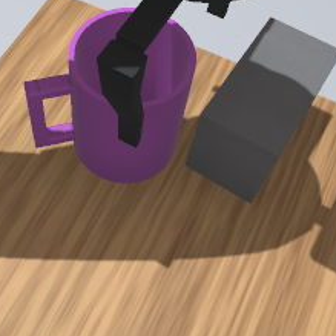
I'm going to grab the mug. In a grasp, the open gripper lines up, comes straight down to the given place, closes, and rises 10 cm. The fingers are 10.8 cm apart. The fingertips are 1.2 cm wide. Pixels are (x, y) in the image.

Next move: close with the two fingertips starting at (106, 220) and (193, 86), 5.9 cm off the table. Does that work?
No.
